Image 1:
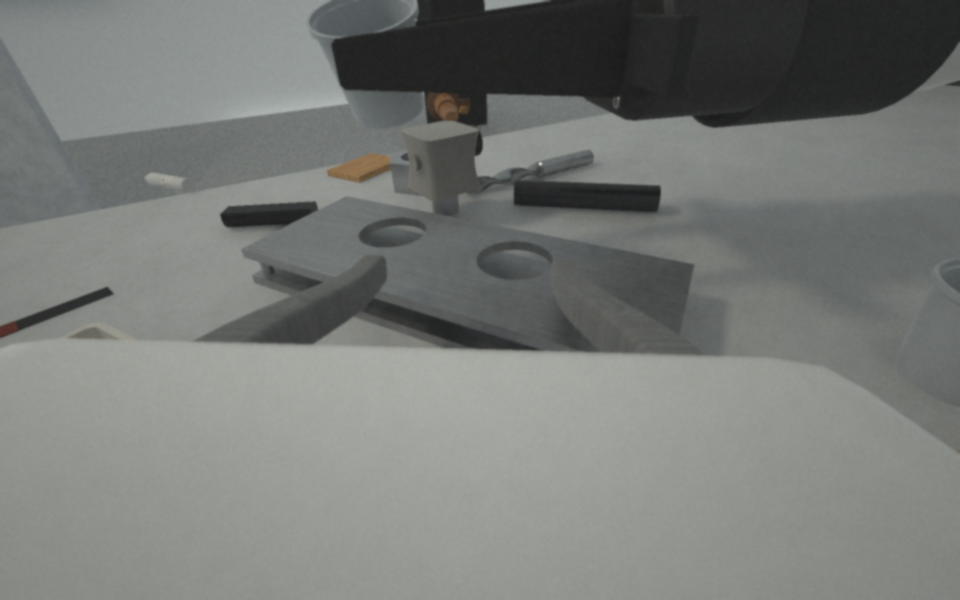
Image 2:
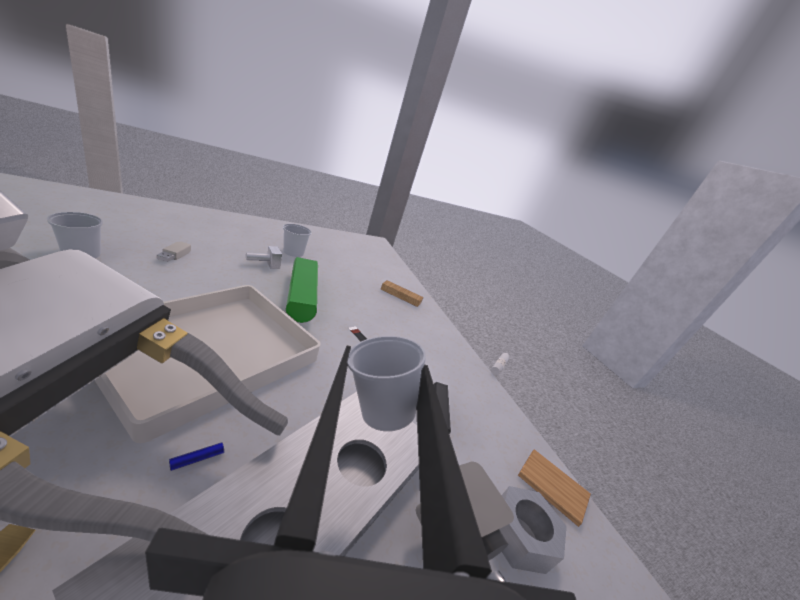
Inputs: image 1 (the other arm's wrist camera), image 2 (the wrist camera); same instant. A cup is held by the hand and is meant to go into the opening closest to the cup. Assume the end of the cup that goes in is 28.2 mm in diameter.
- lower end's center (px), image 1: [389, 108]
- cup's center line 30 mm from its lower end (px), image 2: [386, 362]
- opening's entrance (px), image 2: [362, 461]
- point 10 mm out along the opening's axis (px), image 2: [366, 451]
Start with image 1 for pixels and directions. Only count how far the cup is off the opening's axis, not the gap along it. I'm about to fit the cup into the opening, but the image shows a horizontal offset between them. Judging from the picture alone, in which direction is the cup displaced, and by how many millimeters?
Right, 6.8 mm.
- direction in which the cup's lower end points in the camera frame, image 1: [0.08, 0.58, 0.81]
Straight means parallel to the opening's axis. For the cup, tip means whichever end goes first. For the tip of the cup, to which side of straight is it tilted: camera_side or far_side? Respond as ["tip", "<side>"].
["tip", "far_side"]
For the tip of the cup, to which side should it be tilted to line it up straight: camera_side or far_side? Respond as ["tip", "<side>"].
["tip", "camera_side"]
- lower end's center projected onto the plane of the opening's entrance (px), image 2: [363, 472]
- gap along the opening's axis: 53.7 mm
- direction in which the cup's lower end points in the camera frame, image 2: [0.03, 0.92, 0.40]
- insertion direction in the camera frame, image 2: [-0.29, 0.83, 0.48]
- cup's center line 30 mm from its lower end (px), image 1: [366, 26]
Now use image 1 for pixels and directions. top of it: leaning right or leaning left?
left
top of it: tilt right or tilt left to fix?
right
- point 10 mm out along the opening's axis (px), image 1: [389, 211]
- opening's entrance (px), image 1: [392, 231]
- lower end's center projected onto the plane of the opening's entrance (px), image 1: [407, 229]
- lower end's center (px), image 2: [388, 411]
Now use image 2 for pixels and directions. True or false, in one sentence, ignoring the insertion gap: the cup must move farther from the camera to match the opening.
True, it must move farther from the camera.
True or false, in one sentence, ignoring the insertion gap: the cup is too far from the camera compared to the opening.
False, it is not too far from the camera.
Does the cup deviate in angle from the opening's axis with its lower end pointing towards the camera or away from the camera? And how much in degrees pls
towards, 1°
